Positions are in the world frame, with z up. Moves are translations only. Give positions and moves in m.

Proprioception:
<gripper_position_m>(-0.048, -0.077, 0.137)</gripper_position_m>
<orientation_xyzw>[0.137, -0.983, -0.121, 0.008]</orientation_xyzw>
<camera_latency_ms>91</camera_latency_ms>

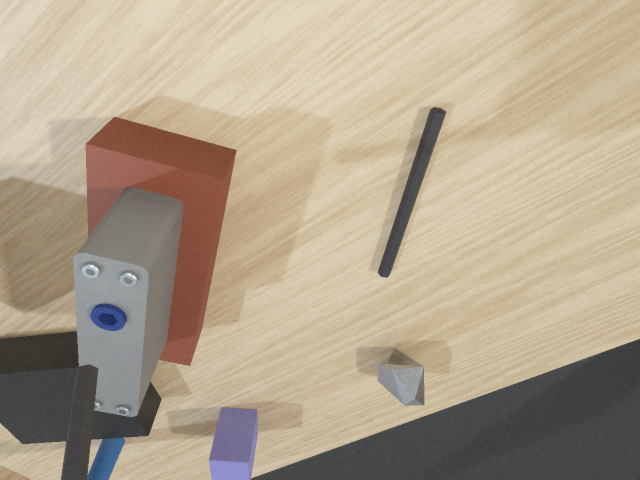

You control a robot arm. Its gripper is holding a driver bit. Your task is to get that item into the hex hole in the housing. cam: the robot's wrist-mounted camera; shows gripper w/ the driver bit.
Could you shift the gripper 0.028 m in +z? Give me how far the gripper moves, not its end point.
(0.000, 0.000, 0.028)

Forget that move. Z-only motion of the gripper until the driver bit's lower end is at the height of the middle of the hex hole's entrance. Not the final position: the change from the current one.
(0.000, 0.000, -0.019)
